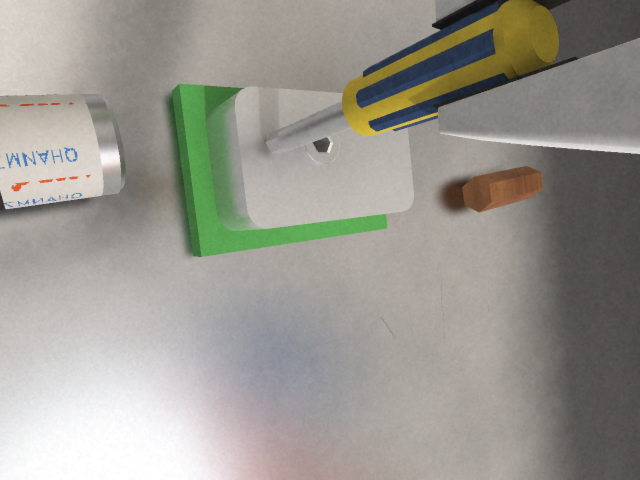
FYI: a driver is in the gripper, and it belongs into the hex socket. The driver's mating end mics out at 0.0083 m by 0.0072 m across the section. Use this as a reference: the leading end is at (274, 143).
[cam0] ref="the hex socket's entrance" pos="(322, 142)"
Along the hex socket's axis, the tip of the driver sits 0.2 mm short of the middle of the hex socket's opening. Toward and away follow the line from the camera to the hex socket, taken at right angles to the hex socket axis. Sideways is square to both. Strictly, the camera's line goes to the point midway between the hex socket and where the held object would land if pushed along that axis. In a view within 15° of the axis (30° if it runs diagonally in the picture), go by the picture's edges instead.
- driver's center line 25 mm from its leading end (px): (311, 128)
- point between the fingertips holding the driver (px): (455, 72)
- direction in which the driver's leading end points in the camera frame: [-0.56, 0.01, 0.83]
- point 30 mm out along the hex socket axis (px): (371, 125)
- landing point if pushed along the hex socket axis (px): (274, 143)
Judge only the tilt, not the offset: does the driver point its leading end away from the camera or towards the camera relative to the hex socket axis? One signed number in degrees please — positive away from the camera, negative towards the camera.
0
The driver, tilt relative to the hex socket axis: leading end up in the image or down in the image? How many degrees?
0°
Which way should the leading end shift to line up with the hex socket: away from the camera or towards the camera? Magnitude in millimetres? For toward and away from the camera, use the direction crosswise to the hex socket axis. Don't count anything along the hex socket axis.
21.4 mm away
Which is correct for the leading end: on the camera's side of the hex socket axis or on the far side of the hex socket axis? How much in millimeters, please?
21.4 mm to the camera's side
